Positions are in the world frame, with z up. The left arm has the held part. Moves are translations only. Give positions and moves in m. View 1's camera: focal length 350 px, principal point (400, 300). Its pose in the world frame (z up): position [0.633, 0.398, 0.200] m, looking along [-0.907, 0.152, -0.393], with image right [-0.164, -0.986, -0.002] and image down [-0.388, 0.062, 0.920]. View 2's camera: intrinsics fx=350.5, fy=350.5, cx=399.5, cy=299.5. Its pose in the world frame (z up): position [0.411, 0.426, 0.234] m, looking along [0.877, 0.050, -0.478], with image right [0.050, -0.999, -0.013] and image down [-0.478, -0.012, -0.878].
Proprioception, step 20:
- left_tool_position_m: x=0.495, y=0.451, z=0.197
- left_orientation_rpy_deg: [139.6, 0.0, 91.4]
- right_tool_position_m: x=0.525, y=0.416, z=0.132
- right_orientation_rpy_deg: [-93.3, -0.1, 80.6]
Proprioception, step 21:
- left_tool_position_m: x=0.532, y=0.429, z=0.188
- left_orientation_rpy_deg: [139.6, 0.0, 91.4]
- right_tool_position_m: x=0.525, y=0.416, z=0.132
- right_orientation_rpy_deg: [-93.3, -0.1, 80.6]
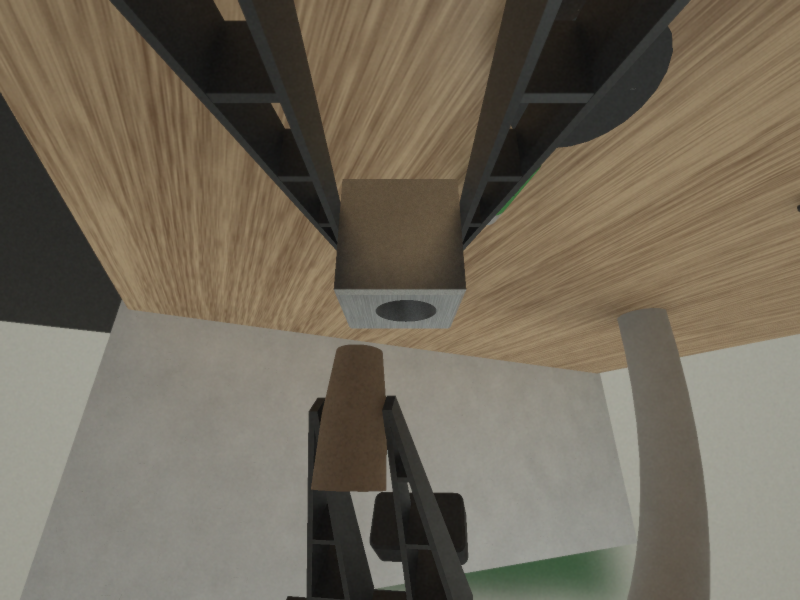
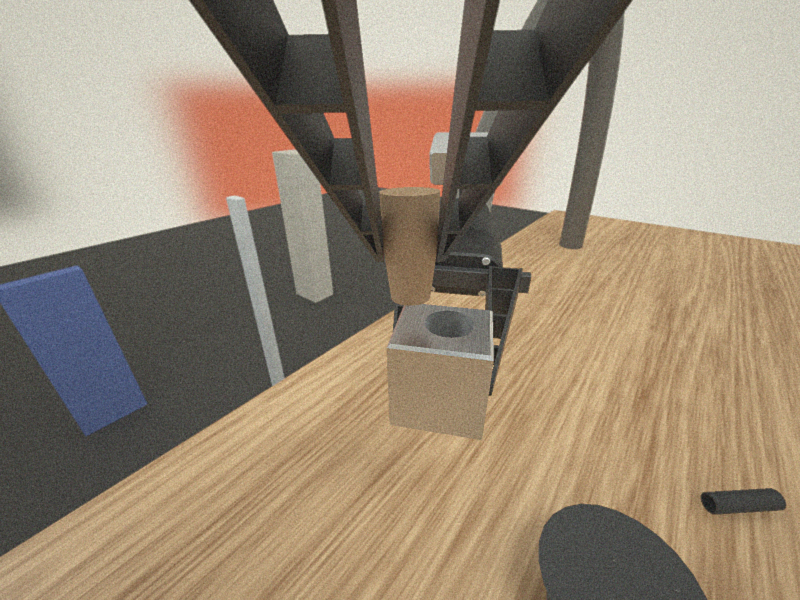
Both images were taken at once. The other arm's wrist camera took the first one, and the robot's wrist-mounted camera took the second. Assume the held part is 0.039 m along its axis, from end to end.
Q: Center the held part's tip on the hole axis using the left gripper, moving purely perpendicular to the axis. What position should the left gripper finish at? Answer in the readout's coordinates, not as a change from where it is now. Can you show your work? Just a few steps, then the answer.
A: Now at x=0.532, y=0.429, z=0.188
Move by x=0.001, y=-0.015, z=0.000
x: 0.532 + 0.001 = 0.533
y: 0.429 - 0.015 = 0.414
z: 0.188 + 0.000 = 0.188
Final answer: x=0.533, y=0.414, z=0.188
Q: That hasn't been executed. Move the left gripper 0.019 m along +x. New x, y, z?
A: x=0.551, y=0.429, z=0.188
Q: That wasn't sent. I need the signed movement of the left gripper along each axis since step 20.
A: x=0.037, y=-0.022, z=-0.009
